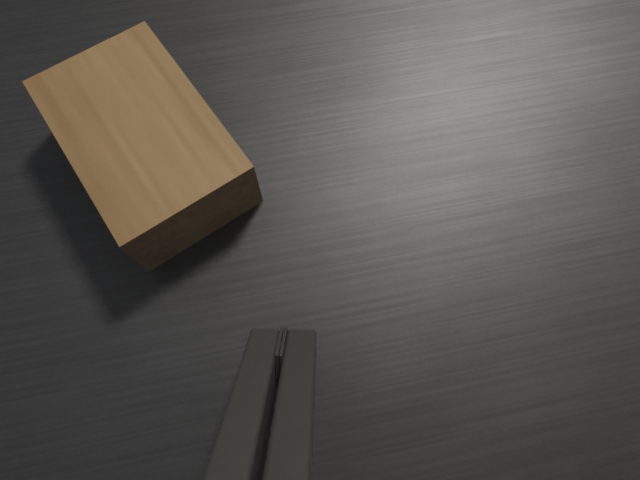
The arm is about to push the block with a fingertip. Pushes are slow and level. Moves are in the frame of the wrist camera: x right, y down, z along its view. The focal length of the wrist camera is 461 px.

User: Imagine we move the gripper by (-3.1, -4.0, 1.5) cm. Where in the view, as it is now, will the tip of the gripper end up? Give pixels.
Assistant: (182, 198)

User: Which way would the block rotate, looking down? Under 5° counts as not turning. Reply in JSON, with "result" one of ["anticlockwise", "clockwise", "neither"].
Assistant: {"result": "neither"}
